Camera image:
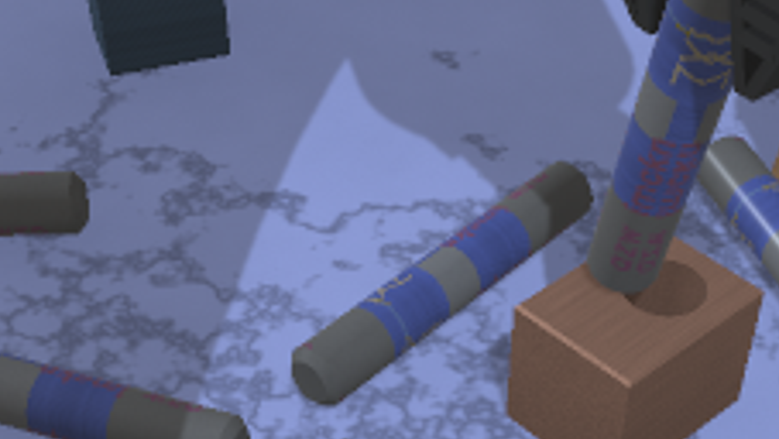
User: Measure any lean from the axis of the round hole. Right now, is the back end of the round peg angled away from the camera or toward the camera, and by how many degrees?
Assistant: Toward the camera, 12 degrees
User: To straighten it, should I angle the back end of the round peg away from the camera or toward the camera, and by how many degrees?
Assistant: Away from the camera, 12 degrees
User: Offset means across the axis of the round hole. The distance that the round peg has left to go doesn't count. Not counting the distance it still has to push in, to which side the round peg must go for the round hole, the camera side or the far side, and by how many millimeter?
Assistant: To the camera side, 1.8 mm.
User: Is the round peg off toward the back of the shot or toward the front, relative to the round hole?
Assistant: Toward the back
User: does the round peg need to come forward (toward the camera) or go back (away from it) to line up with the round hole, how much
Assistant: forward, 1.8 mm
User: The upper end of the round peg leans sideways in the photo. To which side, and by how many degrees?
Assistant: Right, 8°
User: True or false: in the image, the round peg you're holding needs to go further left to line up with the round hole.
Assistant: False
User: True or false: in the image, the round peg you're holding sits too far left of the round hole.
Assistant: True
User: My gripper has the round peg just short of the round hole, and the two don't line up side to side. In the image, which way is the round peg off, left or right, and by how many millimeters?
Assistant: Left, 8.6 mm
